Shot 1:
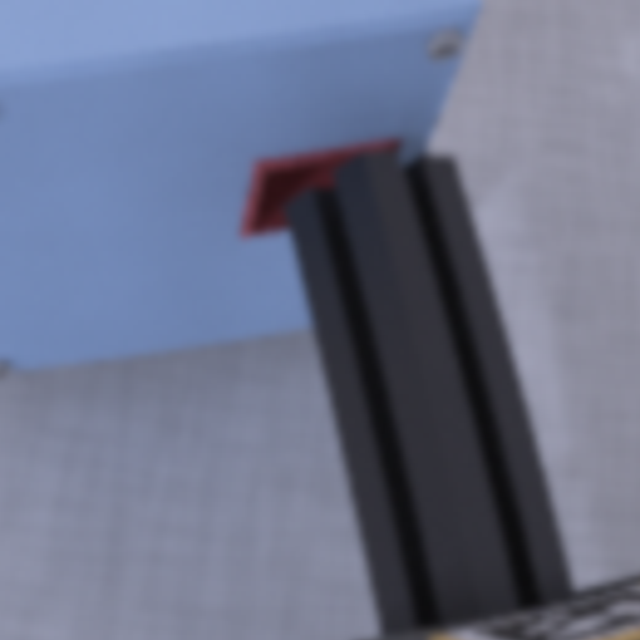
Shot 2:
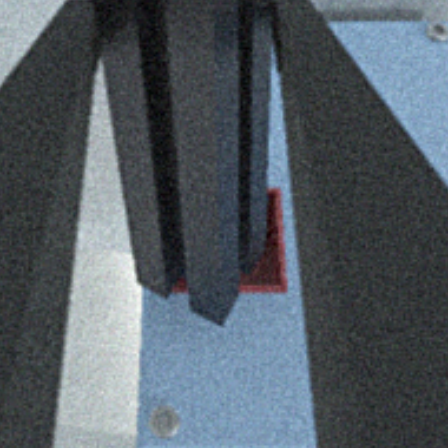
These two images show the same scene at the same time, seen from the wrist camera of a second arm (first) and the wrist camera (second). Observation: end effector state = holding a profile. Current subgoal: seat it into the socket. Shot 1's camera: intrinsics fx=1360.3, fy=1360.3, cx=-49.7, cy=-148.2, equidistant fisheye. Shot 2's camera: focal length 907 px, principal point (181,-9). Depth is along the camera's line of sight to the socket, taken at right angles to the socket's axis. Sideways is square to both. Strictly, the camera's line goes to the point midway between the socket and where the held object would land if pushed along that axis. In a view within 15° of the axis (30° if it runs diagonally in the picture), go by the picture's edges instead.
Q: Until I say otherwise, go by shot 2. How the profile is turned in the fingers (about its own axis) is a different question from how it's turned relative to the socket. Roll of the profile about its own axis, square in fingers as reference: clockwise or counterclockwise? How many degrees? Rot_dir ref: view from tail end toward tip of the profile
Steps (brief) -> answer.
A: Across its tip, its midline runs from (160,246) to (244,286)
Square in the fingers, that would run from (154,266) to (249,265)
So it's rolled about 29° clockwise
Answer: clockwise, 29 deg
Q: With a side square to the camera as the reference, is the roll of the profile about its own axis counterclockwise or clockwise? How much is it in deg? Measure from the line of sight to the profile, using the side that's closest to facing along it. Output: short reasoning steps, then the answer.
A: Across its tip, its midline runs from (160,246) to (244,286)
Square to the camera, that would run from (154,268) to (249,263)
So it's rolled about 31° clockwise
Answer: clockwise, 31 deg
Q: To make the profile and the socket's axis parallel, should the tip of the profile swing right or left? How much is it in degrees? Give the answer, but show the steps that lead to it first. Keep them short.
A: Tip at (201,265)
50 mm back along its center line: (193,116)
If it were straight, that would be at (199,144)
The difference has a component of 6.6 px left
At about 5.89 px/mm, that's 6.6 / 5.89 = 1.1 mm
Its tail end leans asin(1.1 / 50) = 1° that way, so its tip points right
Answer: left, 1 deg
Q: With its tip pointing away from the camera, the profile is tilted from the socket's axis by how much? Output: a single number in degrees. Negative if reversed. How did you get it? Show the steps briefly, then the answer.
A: If it were straight, the profile would be seen about 23° from end-on
It's seen about 30° from end-on
Its tail end leans 30 - 23 = 7° farther from the camera, so its tip points closer to the camera
Answer: -7
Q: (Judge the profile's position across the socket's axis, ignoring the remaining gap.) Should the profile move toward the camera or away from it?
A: away
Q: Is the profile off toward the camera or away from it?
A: toward
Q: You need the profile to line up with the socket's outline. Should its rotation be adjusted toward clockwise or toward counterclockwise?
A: It should be adjusted toward counterclockwise.
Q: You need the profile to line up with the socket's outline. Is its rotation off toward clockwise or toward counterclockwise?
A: It's off toward clockwise.
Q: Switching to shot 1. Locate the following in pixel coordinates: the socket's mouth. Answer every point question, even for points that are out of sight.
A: (320,194)
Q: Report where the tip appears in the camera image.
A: (368,181)
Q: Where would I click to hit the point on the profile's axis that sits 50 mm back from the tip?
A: (448,485)
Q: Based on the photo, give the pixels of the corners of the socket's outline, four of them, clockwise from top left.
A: (264,170), (394,149), (370,215), (249,235)
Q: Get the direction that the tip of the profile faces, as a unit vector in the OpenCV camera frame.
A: [-0.12, -0.79, 0.61]
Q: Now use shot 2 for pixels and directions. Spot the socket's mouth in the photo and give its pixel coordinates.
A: (229,237)
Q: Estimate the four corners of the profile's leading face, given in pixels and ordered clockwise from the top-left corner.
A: (183,210), (265,247), (222,327), (136,284)
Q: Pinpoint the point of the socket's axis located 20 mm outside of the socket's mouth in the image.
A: (230,194)
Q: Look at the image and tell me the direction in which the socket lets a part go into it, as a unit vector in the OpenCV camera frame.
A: [0.03, 0.64, 0.77]
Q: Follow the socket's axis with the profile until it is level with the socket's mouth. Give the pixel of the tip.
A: (201,272)
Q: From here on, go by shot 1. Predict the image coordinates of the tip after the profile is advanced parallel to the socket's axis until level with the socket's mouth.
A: (363,163)
